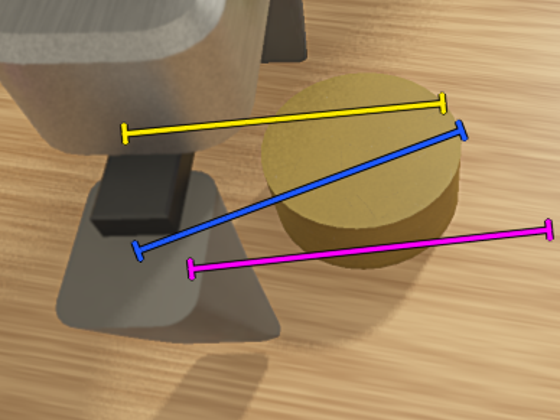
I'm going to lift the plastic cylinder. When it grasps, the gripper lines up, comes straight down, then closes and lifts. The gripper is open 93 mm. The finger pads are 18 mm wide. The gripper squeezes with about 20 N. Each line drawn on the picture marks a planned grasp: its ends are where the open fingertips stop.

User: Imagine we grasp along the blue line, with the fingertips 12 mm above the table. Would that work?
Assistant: Yes.
